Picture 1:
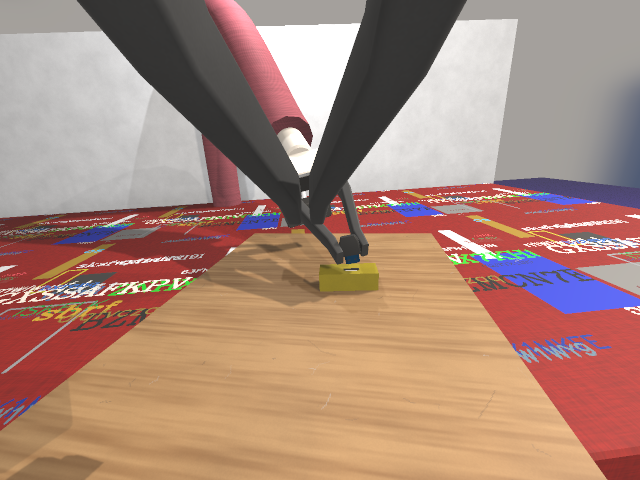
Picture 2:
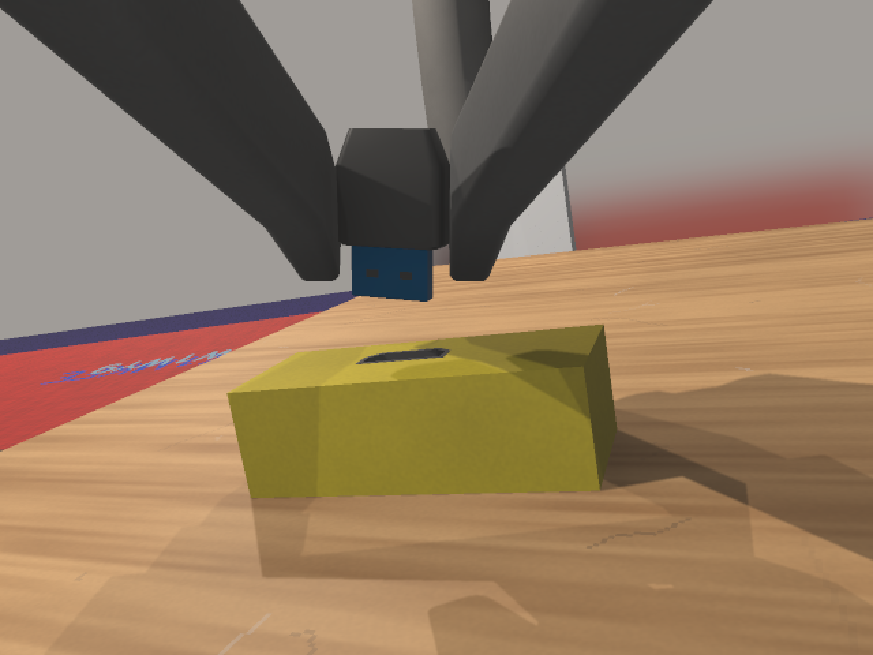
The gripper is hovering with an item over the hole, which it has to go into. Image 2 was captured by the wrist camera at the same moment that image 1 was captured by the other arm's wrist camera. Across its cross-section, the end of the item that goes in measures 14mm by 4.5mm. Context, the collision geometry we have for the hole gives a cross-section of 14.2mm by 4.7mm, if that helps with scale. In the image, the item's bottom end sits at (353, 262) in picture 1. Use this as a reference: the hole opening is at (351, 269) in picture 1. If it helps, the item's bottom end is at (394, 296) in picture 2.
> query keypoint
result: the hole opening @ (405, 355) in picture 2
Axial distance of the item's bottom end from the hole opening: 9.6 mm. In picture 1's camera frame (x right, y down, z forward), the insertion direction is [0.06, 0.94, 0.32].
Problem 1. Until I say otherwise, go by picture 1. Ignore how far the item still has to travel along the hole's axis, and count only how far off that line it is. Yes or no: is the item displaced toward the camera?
Yes
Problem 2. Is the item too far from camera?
No
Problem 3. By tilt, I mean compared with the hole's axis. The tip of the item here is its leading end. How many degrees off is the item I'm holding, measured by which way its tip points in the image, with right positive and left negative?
10°
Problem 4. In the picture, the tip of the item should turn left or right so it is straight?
left
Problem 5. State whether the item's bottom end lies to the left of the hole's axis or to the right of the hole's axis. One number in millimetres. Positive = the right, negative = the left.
2.0
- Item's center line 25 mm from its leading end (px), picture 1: (348, 239)
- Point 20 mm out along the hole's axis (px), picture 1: (350, 251)
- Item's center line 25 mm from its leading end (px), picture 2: (392, 148)
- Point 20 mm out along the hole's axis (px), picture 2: (384, 239)
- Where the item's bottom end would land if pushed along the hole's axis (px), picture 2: (404, 349)
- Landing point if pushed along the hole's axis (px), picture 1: (353, 271)
